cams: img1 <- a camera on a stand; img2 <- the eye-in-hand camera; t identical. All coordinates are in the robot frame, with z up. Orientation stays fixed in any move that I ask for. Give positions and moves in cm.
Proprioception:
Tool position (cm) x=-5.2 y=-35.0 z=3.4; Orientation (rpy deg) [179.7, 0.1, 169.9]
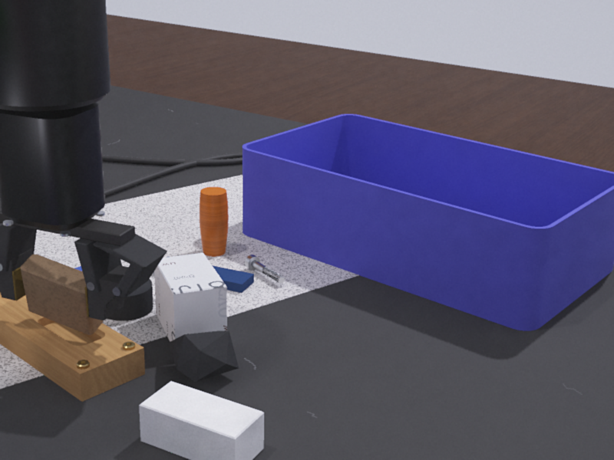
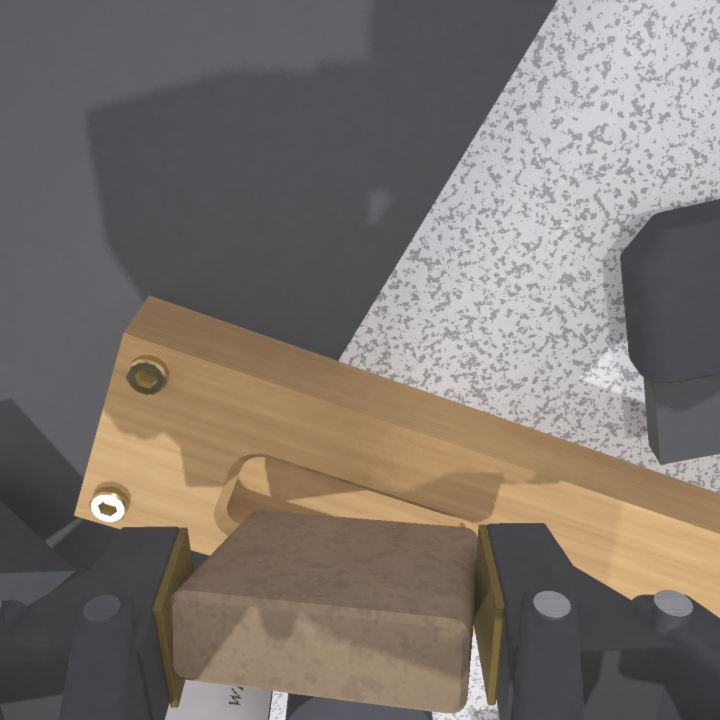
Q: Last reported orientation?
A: [179.7, 0.1, 169.9]

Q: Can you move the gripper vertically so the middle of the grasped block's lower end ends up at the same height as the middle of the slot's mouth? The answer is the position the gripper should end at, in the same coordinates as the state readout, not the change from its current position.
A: x=-5.2 y=-35.0 z=2.9
